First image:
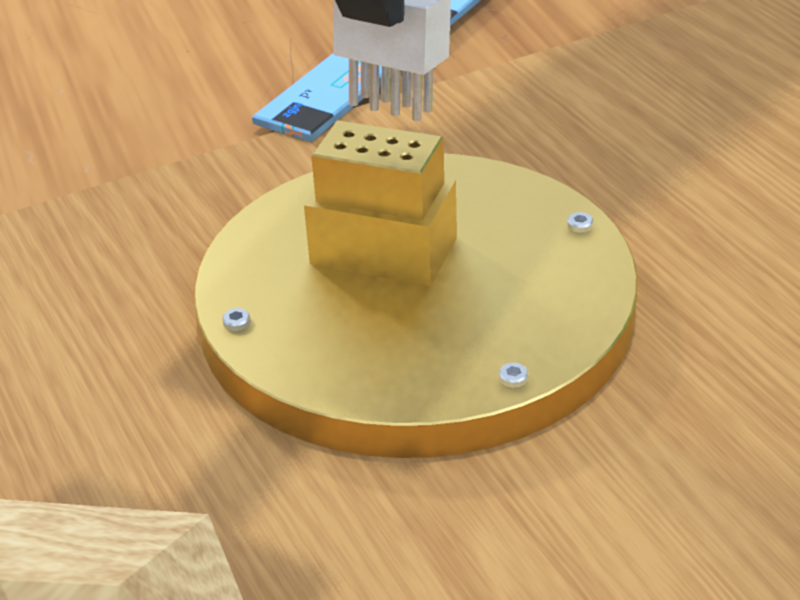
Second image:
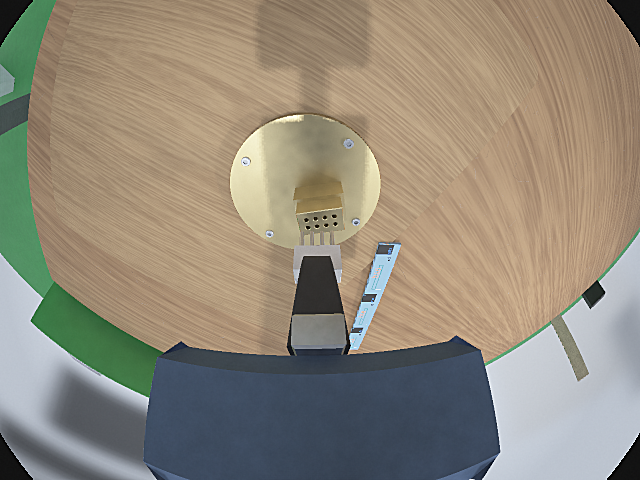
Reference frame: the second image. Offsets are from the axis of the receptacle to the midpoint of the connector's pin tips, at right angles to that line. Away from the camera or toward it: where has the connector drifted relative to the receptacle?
Away from it
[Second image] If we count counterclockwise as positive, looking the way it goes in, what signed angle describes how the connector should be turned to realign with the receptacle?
8°
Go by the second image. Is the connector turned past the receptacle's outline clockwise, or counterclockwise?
clockwise
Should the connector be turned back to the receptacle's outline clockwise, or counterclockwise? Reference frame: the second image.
counterclockwise
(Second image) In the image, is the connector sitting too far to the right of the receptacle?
No
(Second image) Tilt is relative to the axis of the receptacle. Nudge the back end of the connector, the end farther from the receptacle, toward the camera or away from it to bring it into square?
Toward the camera
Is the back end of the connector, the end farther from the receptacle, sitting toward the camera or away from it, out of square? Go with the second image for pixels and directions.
Away from it
